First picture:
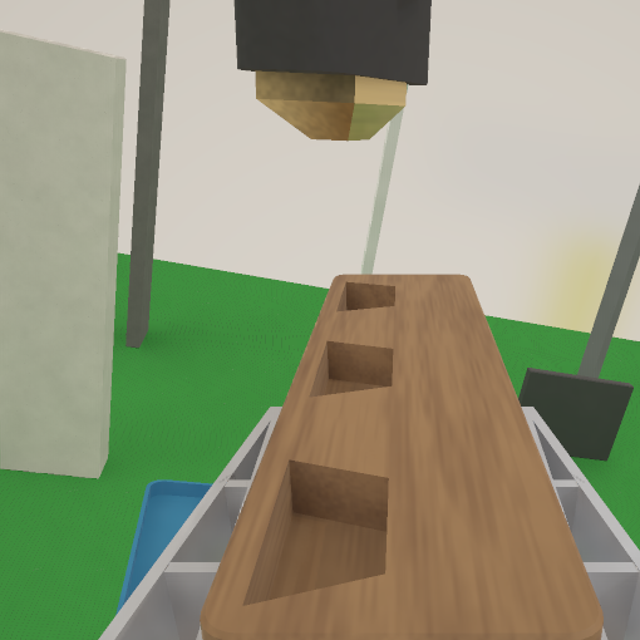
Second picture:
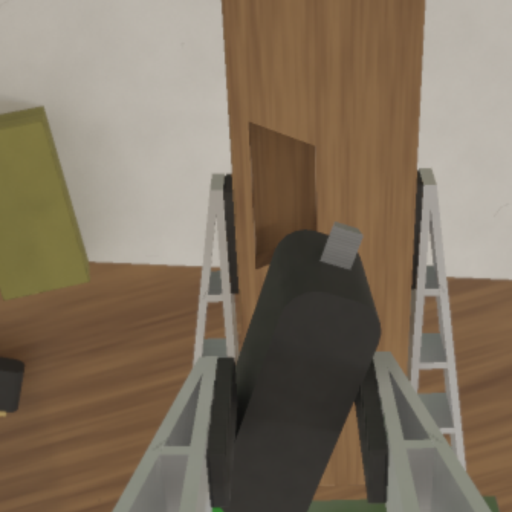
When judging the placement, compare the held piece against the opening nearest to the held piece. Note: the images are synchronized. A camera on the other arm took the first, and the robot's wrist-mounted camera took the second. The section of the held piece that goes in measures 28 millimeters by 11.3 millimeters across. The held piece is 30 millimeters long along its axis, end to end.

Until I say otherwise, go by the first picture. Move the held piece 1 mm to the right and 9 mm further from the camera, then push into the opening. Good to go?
No. Tilt the held piece's back end 2 degrees to the left, pivoting on its leading end. Turn it 20 degrees anticlockwise, as seen from its back end. Then make that move, and slide it straight in.
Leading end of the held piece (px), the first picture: (343, 139)
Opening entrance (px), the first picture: (355, 366)
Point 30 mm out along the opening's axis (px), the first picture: (350, 182)
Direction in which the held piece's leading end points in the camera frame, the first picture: [-0.04, 0.91, 0.42]
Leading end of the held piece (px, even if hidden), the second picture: (285, 323)
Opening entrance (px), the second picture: (284, 198)
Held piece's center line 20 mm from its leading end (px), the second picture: (291, 383)
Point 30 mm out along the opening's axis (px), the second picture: (284, 256)
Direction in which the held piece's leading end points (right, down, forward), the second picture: [-0.05, -0.52, 0.85]
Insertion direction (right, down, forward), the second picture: [-0.01, -0.53, 0.85]
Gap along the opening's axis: 37 mm
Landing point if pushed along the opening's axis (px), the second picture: (284, 242)
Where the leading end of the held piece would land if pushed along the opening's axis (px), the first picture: (351, 384)
